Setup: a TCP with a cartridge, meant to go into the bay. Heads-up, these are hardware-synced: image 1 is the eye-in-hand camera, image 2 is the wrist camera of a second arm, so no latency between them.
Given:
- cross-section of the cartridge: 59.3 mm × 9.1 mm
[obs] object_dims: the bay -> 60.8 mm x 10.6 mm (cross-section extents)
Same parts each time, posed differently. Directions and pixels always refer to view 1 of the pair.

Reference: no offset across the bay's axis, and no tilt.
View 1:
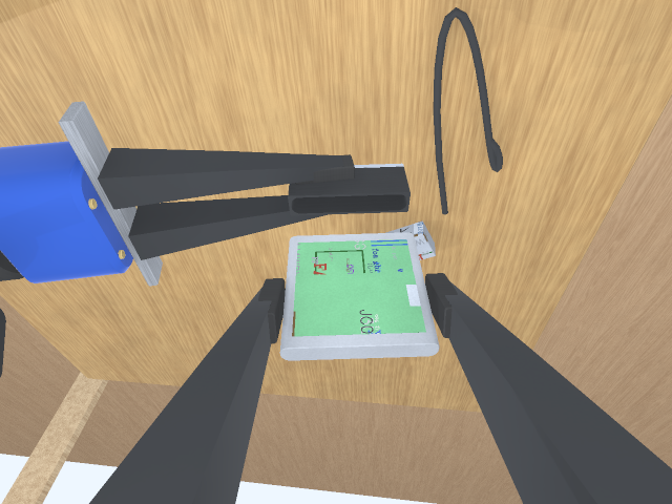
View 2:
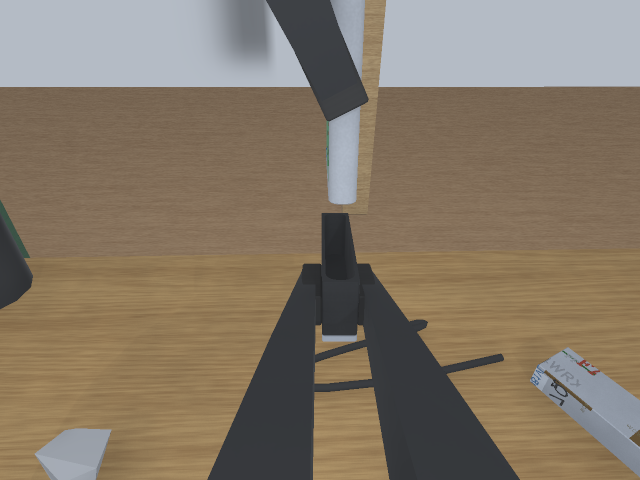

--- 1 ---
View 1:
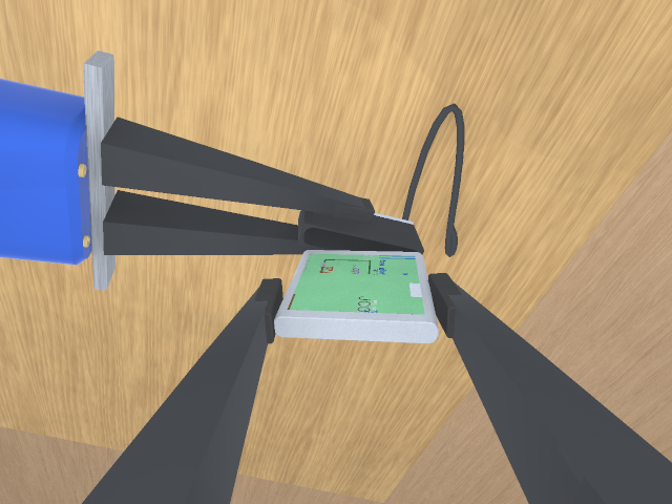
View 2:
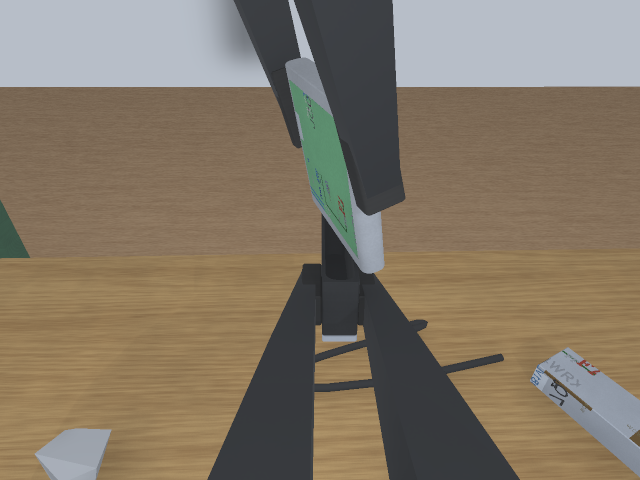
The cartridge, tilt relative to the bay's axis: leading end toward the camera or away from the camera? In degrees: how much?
15° away
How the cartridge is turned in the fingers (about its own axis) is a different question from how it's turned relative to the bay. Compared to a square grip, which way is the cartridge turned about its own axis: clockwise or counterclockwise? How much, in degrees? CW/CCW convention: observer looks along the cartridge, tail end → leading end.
0°
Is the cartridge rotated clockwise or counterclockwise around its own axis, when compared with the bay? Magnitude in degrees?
19° counterclockwise
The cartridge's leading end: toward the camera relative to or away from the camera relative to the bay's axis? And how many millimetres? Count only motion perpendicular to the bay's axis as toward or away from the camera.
2.3 mm away
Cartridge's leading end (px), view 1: (362, 259)
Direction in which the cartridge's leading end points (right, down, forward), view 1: [0.11, -0.41, 0.91]

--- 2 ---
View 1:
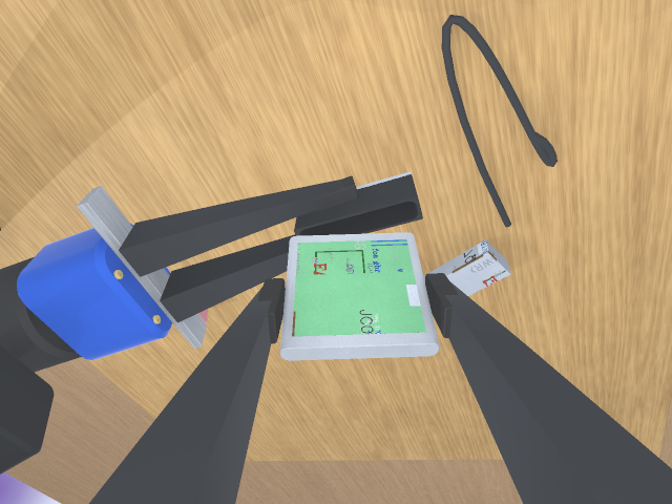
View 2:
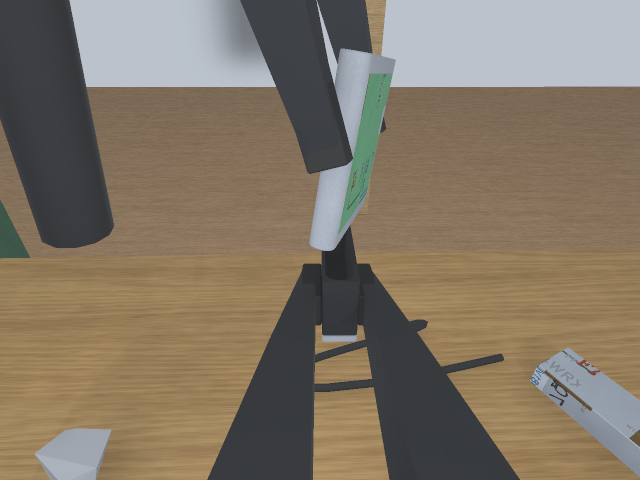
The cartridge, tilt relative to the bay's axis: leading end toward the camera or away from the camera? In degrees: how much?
9° toward
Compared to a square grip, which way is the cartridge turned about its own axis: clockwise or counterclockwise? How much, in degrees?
0°
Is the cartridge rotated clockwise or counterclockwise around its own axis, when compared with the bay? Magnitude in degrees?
17° clockwise
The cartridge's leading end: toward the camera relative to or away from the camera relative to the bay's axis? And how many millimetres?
1.9 mm away
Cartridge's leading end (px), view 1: (351, 240)
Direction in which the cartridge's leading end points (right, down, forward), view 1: [-0.02, -0.71, 0.70]
